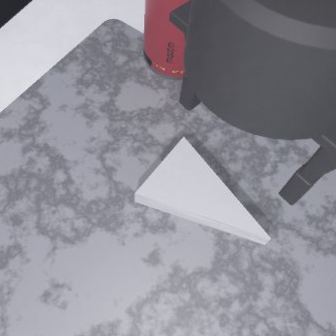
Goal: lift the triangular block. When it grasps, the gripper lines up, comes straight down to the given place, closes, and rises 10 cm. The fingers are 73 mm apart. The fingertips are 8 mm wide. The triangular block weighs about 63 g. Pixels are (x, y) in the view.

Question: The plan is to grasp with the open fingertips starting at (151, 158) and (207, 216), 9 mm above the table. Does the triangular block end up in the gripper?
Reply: No
